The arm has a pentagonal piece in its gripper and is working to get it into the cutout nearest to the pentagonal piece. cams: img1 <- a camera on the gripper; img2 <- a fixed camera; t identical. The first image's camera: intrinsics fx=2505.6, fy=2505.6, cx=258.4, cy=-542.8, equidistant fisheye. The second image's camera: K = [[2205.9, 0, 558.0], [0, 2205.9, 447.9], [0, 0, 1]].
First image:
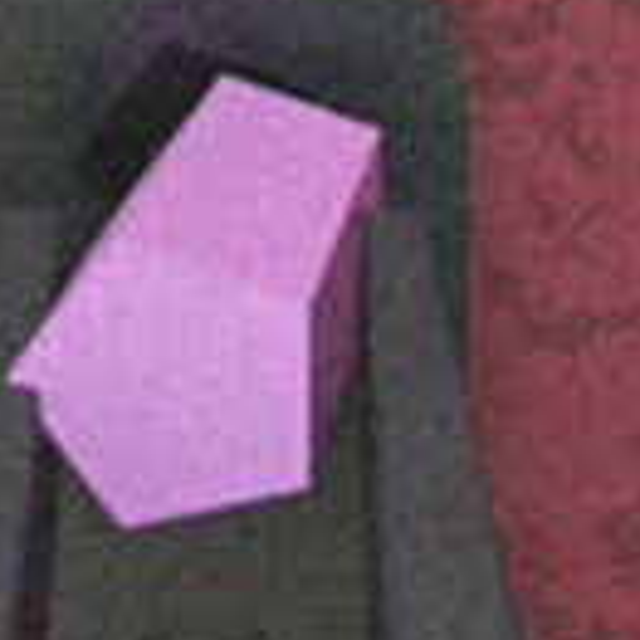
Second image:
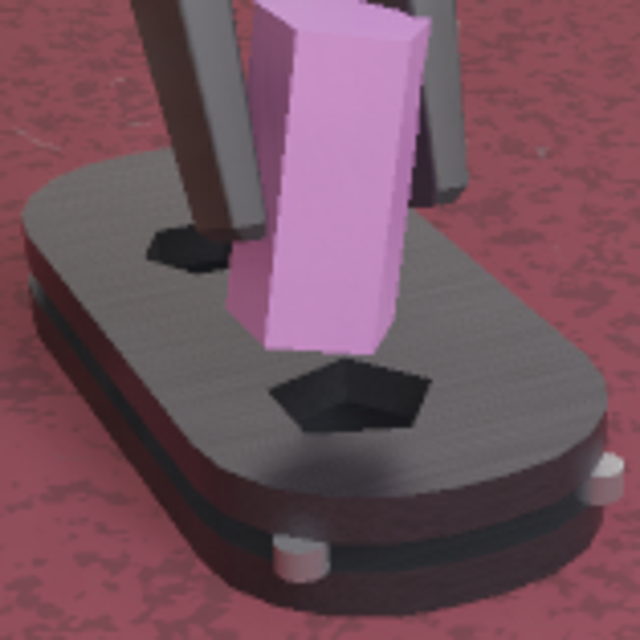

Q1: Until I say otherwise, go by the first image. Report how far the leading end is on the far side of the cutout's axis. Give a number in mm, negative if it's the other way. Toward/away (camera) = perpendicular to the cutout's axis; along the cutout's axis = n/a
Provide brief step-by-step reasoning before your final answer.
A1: The first image: leading end at (266, 202), cutout at (205, 164)
The second image: leading end at (312, 324), cutout at (352, 397)
Let g be the gap along the axis, d the offset away from the first image's camera, and s the offset to the right in the first image
s ≈ 3.9 mm
In the first image it looks 2.1 mm out along the axis: 0.28 g + 0.96 d - 0.04 s = 2.1
In the second image it looks 7.0 mm out along the axis: 0.88 g + 0.44 d - 0.16 s = 7.0
Solving: g = 8.8 mm, d = -0.2 mm
Answer: -0.2

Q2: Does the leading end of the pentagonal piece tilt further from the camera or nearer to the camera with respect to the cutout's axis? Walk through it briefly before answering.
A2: Leading end at (266, 202)
20 mm back along its center line: (206, 320)
If it were straight, that would be at (267, 311)
The difference has a component of 11.9 px further from the camera
At about 17.26 px/mm, that's 11.9 / 17.26 = 0.7 mm
Its tail end leans asin(0.7 / 20) = 2° that way, so its leading end points nearer to the camera
Answer: Nearer

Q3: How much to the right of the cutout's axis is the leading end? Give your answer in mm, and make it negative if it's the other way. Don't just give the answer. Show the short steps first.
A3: Leading end at (266, 202), cutout at (205, 164)
Gap along the axis ≈ 8.8 mm
Pushed straight in, it lands at (266, 162)
Its miss has a component of 60.5 px to the right
Scale that way ≈ 15.51 px/mm
Offset = 60.5 / 15.51 = 3.9 mm
Answer: 3.9

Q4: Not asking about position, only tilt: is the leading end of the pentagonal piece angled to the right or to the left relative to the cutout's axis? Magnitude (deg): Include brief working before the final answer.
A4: Leading end at (266, 202)
20 mm back along its center line: (206, 320)
If it were straight, that would be at (267, 311)
The difference has a component of 60.2 px to the left
At about 18.72 px/mm, that's 60.2 / 18.72 = 3.2 mm
Its tail end leans asin(3.2 / 20) = 9° that way, so its leading end points to the right
Answer: 9 degrees right

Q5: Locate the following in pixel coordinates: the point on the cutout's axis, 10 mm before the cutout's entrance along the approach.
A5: (201, 210)

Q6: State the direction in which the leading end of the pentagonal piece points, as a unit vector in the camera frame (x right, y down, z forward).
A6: [0.16, -0.03, 0.99]

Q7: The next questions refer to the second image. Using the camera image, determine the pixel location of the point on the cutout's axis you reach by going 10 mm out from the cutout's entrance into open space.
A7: (349, 304)

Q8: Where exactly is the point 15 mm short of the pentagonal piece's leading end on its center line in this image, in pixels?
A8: (329, 173)

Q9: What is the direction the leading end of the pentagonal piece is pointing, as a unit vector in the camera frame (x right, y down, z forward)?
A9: [-0.15, 0.91, 0.39]

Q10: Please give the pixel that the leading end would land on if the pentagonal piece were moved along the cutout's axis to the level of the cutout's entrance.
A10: (316, 406)
